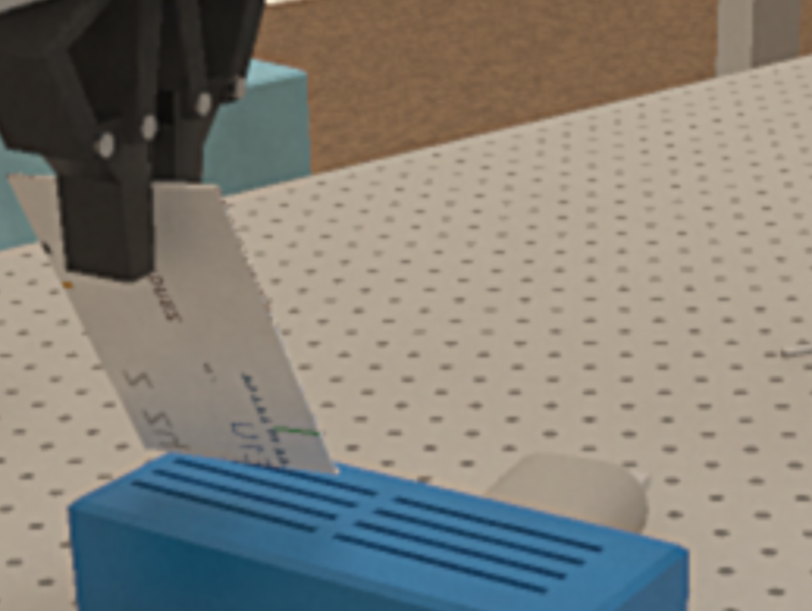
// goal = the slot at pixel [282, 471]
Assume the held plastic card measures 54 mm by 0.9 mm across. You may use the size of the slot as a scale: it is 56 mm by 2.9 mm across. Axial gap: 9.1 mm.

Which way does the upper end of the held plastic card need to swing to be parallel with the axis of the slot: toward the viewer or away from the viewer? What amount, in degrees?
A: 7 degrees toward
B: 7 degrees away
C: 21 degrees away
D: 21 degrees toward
C

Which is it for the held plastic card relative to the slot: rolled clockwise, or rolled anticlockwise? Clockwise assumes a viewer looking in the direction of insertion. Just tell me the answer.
anticlockwise

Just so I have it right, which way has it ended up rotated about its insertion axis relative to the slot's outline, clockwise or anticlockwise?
Anticlockwise

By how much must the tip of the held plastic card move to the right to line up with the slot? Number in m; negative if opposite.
+0.0104

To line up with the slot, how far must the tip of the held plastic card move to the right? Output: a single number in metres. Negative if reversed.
+0.0104

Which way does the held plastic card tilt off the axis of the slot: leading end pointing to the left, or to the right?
right

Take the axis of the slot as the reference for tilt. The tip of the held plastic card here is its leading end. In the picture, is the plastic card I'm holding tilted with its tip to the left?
No

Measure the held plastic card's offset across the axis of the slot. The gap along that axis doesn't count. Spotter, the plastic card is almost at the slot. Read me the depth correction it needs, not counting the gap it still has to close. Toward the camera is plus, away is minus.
-13.4 mm
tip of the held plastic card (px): (239, 460)
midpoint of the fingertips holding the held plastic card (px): (134, 259)
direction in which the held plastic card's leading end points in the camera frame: [0.29, 0.68, 0.68]
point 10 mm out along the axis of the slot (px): (280, 433)
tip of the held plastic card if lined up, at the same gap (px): (280, 437)
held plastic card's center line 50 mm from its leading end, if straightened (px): (225, 258)
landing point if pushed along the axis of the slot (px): (241, 495)
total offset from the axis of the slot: 0.0170 m
